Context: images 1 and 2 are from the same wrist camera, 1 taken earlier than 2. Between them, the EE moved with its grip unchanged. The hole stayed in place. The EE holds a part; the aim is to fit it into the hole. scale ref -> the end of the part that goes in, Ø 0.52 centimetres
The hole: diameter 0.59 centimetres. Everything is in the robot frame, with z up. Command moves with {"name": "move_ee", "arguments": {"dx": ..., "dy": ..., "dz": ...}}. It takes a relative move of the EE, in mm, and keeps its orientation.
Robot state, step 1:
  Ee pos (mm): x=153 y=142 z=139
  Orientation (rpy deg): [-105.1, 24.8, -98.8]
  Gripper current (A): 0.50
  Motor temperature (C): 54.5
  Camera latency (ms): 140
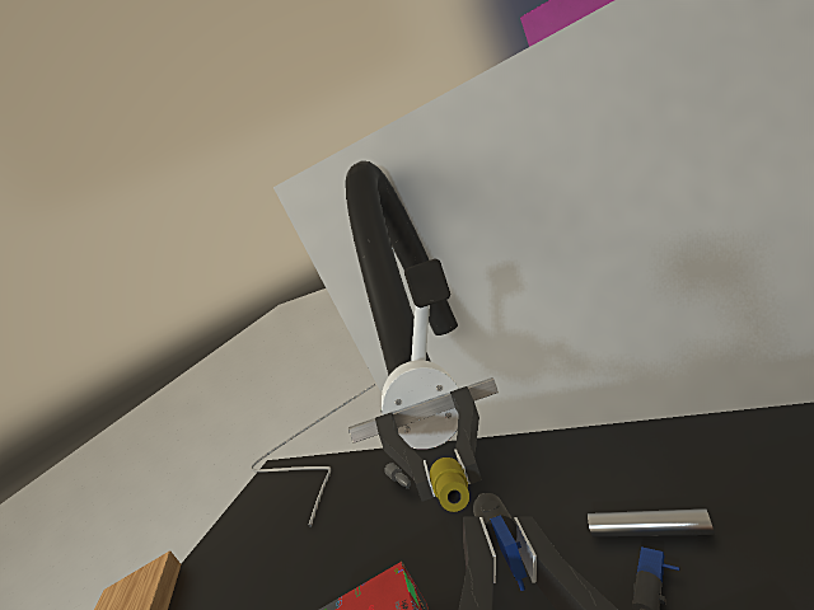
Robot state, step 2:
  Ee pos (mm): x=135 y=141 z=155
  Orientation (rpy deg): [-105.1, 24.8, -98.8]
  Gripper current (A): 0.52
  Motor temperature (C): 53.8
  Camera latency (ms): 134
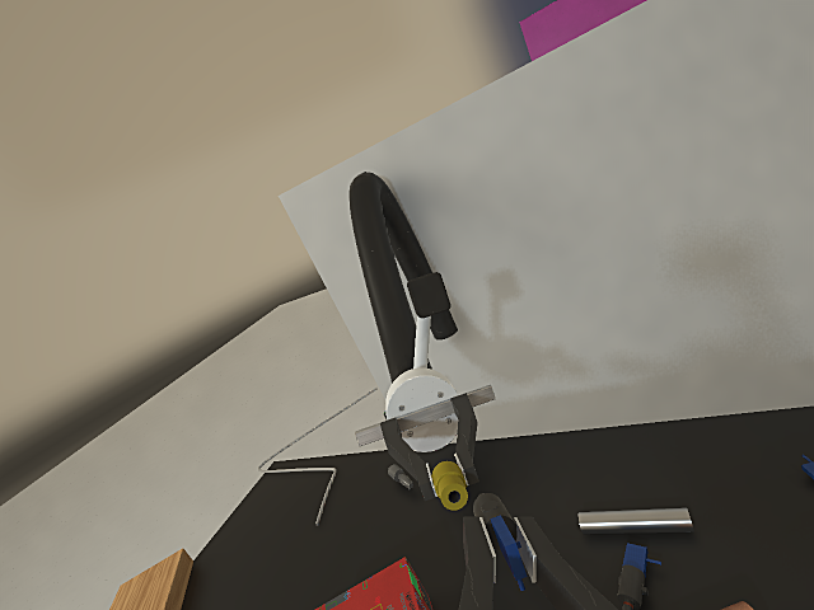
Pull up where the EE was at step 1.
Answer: x=153 y=142 z=139
